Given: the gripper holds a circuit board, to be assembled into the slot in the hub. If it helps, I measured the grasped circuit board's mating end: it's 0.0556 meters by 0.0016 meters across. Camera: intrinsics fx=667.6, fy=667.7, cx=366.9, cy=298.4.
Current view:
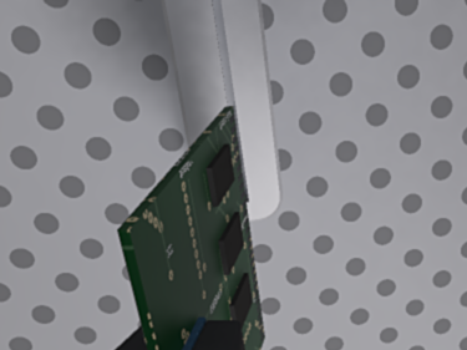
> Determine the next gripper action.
Swing the circuit board's tail end 15° right, pivoting on its leading end. Shift the circuit board 17.0 mm towards the camera. Then slide it straight in.
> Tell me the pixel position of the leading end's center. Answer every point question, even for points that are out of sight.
(247, 232)
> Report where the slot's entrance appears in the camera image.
(231, 103)
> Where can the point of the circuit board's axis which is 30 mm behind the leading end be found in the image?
(212, 304)
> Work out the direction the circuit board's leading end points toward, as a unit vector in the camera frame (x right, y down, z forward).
[0.06, -0.52, 0.85]
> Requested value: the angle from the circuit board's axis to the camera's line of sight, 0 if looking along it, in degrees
29°
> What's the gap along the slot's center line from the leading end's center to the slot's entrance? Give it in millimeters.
Can't tell exactly from nearly end-on: roughly 39 to 59 mm. A side view would settle it.
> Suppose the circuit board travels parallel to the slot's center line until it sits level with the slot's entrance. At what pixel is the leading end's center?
(239, 165)
